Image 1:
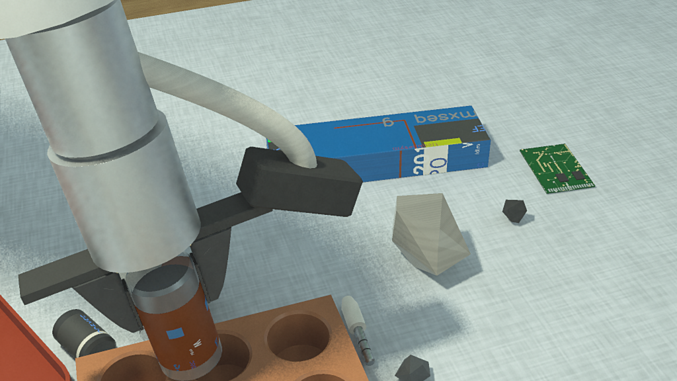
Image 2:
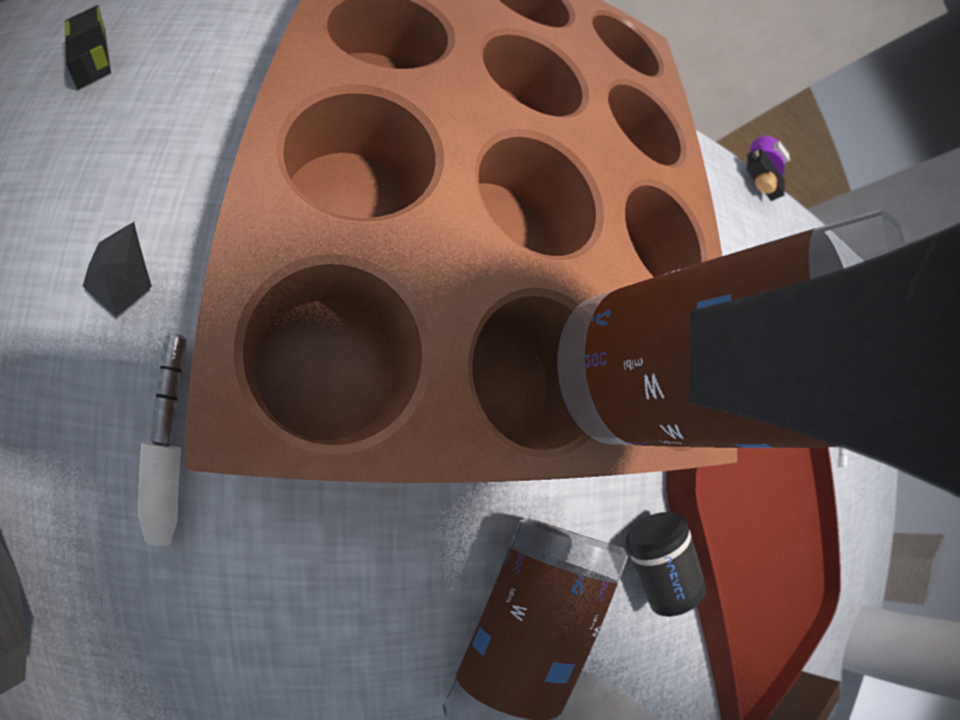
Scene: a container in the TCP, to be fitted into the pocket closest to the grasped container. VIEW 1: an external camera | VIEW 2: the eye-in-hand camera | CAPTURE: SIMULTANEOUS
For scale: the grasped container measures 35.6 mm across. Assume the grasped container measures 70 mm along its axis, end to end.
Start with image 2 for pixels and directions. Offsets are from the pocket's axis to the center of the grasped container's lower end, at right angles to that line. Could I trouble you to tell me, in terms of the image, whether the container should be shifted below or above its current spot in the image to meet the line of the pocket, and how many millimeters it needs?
Above, 3 mm

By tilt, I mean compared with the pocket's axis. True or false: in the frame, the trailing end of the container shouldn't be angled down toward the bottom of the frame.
True

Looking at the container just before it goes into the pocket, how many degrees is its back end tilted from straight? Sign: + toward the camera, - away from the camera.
-5°

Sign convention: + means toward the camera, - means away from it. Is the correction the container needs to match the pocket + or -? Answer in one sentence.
The correction is +.

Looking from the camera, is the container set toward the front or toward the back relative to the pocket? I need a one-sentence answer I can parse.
It is set toward the back.

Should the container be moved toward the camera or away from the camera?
toward the camera
